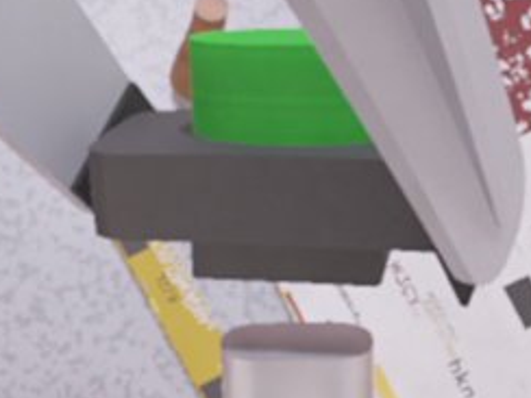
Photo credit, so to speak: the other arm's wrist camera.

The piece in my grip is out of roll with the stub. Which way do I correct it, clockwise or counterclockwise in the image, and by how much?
Counterclockwise, by 8°.
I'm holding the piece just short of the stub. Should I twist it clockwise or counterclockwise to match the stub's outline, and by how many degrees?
Counterclockwise, 8 degrees.
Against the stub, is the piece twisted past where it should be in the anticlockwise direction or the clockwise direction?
clockwise
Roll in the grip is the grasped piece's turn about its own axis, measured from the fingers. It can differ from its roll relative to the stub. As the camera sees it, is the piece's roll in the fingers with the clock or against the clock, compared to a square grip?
against the clock
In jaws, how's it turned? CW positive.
-22°
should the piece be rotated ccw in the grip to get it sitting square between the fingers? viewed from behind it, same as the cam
no
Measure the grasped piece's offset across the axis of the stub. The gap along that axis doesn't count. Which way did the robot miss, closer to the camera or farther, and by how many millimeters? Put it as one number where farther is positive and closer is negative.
+10.2 mm
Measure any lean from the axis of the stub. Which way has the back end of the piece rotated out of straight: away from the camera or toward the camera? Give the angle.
Away from the camera, 2°
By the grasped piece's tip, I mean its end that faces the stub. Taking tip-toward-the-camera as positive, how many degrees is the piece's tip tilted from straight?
2 degrees
